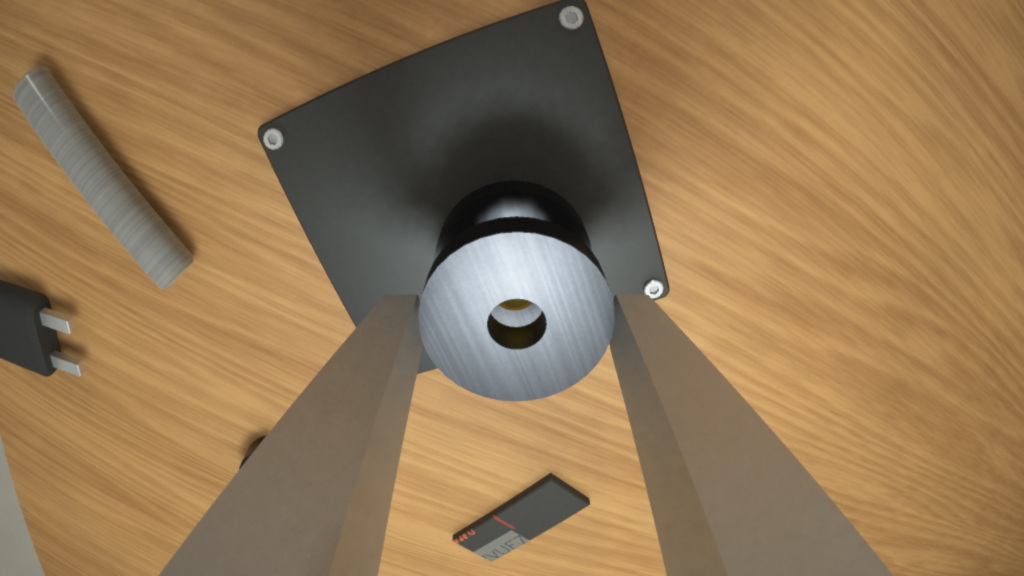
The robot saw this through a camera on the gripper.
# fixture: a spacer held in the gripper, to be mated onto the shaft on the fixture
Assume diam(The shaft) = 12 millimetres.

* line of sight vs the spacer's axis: 29.0 degrees
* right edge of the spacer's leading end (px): (607, 299)
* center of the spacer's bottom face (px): (516, 303)
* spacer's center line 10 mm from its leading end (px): (516, 324)
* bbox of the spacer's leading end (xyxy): [424, 216, 606, 376]
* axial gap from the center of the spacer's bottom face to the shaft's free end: 0.6 cm
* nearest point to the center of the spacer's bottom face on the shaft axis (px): (515, 305)
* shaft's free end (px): (514, 294)
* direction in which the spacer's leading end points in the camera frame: [-0.01, -0.46, 0.89]

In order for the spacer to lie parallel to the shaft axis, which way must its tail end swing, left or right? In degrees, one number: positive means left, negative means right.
0.0
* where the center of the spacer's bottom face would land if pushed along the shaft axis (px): (515, 292)
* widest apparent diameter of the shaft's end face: 31 px
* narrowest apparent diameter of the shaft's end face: 27 px

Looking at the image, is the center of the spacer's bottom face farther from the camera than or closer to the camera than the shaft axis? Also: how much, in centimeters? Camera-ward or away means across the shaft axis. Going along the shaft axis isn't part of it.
closer, 0.1 cm

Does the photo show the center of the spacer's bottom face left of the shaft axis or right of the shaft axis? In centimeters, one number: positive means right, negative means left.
0.0

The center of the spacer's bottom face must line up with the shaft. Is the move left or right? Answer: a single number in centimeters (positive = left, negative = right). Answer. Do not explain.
0.0

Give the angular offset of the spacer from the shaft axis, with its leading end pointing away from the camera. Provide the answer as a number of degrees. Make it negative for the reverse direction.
-0.1

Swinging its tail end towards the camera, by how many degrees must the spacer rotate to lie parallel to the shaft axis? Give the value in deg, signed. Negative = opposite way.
+0.1
